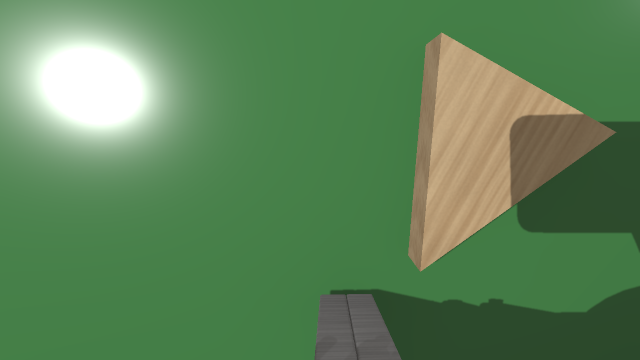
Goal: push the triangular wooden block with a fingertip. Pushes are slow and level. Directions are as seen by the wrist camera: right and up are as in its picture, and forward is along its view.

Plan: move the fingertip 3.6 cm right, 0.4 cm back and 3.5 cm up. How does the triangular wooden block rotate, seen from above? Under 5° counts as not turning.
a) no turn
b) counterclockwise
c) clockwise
b
